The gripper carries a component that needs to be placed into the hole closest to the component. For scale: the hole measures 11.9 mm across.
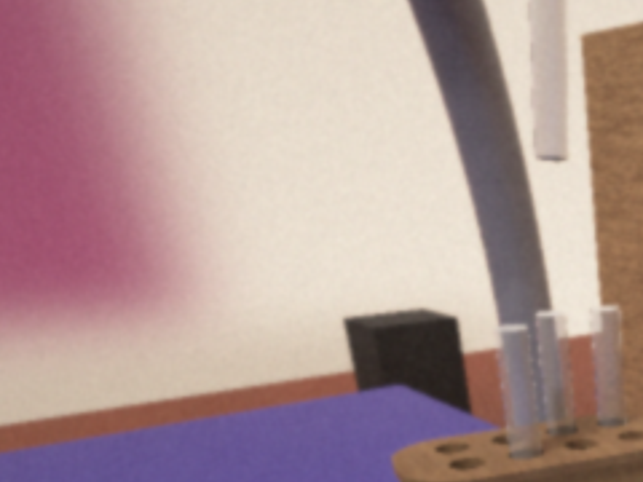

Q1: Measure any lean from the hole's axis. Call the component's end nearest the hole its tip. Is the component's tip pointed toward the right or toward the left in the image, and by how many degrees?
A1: Toward the left, 4°
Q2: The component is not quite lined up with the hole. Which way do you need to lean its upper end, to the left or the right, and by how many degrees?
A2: To the left, 4°
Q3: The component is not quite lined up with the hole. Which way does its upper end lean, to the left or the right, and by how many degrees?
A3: To the right, 4°
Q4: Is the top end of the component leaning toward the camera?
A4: Yes
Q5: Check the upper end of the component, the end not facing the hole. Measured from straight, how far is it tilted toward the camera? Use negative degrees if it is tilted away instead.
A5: 8°
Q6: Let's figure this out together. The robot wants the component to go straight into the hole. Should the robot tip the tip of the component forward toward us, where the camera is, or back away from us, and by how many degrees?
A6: Forward toward us, 8 degrees.
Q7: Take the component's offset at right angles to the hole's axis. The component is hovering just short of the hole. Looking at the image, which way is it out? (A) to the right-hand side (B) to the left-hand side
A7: B
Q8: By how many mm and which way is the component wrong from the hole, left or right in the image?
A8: 1 mm left
